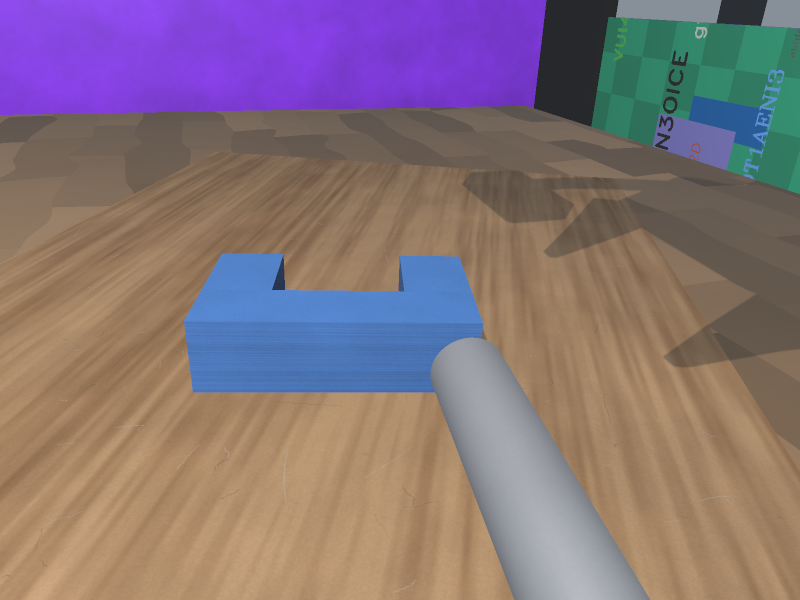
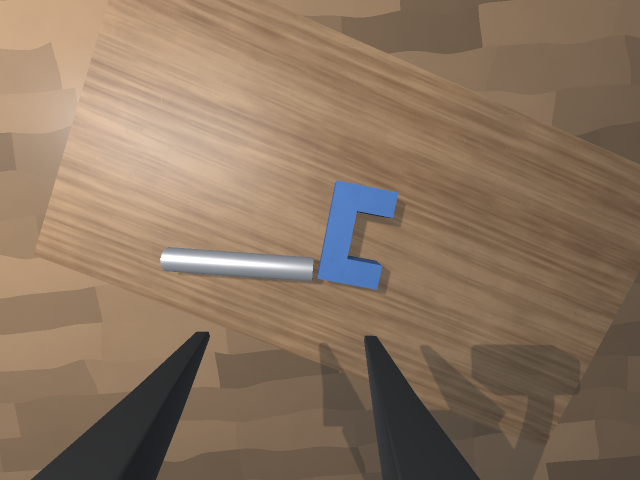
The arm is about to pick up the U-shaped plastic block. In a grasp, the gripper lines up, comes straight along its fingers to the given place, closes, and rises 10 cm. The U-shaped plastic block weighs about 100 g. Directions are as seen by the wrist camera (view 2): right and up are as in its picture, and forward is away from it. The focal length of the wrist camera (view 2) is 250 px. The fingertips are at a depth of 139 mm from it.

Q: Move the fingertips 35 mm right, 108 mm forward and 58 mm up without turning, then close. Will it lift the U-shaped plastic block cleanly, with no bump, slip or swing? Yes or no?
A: Yes

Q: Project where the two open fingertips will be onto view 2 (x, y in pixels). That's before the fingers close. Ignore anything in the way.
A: [293, 234] and [380, 236]

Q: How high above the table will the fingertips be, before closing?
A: 24 mm
